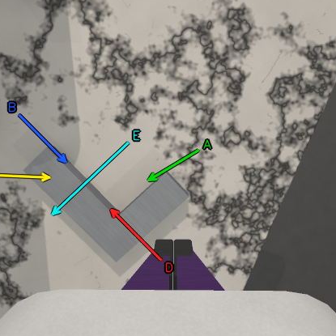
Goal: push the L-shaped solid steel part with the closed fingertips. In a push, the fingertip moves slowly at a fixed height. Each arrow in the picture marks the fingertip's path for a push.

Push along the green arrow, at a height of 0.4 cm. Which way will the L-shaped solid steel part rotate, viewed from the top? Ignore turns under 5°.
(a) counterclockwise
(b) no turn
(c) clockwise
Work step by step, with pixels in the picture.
The push goes from [198, 150] to [149, 179].
In the picture, it goes mostly left.
The center of mass is at [108, 204].
The push's line passes through the center of mass.
Pushing left, through the center of mass, slides it with almost no turn.
Answer: b
